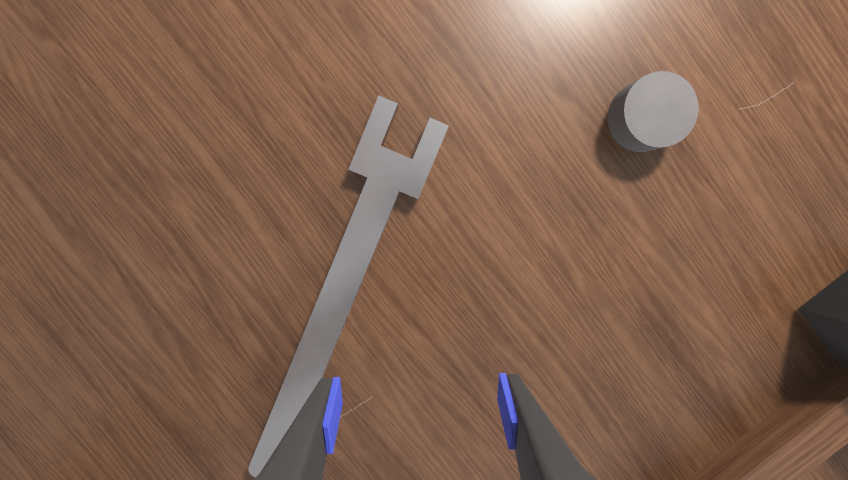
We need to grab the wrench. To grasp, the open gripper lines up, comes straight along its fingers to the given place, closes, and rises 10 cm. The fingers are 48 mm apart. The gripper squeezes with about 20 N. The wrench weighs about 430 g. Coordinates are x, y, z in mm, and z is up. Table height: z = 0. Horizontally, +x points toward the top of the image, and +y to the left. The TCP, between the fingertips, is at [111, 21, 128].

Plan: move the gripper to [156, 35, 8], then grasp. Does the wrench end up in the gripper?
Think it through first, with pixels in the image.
Open fingertips: [351, 225] and [436, 224]
Their height above the table: 8 mm
Way in: a finger hits the wrench at [350, 236].
Answer: No.
